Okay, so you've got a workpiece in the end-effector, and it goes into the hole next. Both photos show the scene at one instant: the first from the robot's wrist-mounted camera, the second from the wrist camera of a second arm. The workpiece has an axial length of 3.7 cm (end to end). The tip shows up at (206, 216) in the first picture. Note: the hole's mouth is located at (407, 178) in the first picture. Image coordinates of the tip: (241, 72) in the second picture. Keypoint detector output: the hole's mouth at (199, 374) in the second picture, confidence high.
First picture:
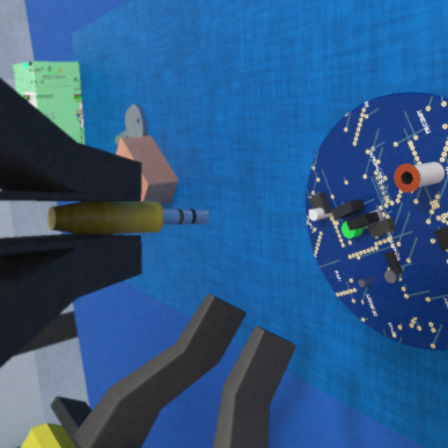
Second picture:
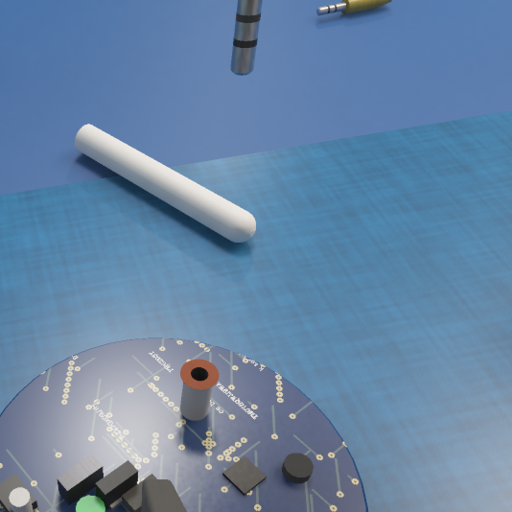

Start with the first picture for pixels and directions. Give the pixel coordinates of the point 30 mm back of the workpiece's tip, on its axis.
(87, 217)
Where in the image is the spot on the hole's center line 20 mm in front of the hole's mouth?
(366, 186)
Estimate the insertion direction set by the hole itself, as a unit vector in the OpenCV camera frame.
[0.84, -0.15, 0.53]
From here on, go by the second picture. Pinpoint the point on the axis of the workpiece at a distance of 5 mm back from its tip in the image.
(245, 38)
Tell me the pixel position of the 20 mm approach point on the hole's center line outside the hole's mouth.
(208, 319)
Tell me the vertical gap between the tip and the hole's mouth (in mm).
77.4 mm
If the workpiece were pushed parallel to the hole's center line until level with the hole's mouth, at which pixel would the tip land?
(196, 374)
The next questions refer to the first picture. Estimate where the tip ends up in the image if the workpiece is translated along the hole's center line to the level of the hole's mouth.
(404, 177)
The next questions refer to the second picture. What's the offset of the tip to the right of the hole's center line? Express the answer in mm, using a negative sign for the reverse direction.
-0.7
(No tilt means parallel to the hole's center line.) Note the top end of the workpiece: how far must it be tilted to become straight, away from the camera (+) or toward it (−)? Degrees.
-9°
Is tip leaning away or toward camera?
toward
